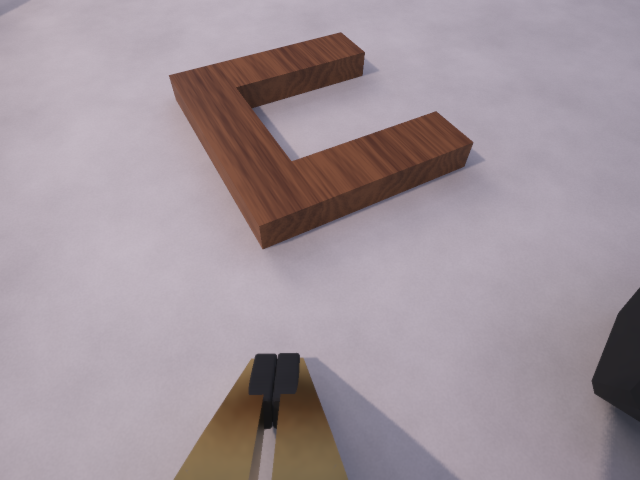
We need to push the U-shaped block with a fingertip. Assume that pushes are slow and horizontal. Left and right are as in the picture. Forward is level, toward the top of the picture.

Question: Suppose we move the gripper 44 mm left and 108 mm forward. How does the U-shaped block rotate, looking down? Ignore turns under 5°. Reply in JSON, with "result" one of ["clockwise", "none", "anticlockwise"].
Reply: {"result": "none"}

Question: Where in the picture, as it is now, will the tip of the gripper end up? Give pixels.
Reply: (202, 149)

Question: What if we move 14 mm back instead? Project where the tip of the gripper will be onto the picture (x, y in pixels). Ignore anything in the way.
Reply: (275, 410)
